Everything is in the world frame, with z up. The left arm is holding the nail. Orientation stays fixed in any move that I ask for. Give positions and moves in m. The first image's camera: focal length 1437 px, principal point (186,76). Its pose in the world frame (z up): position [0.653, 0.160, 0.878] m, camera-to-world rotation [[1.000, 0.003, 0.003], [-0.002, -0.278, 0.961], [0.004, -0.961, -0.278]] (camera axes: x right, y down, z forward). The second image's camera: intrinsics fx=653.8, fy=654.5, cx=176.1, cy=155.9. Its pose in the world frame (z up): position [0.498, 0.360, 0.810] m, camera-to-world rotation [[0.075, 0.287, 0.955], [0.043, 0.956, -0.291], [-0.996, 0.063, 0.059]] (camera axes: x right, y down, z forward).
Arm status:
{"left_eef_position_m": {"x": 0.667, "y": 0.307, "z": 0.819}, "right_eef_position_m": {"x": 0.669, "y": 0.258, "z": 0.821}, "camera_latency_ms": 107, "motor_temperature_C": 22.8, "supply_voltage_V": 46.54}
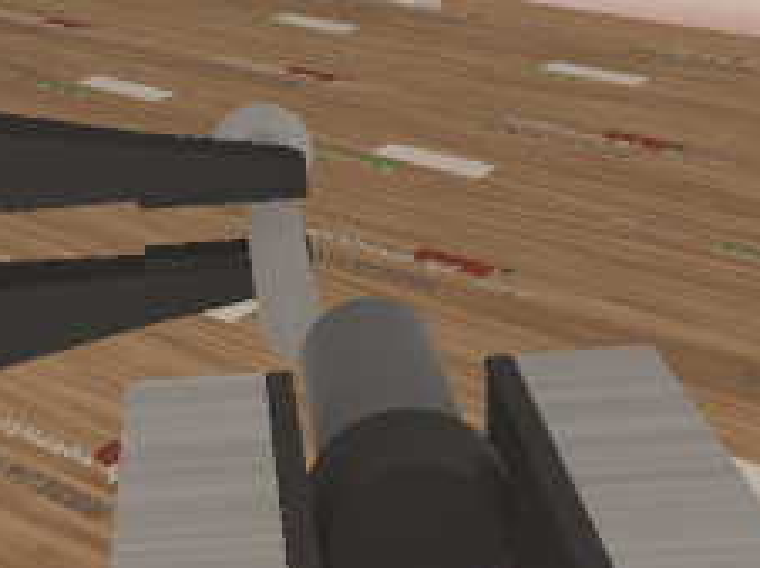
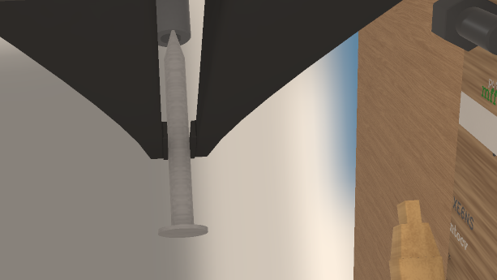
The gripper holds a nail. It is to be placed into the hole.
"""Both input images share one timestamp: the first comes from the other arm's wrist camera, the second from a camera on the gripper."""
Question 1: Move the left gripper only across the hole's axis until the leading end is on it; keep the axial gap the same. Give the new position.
{"x": 0.673, "y": 0.307, "z": 0.820}
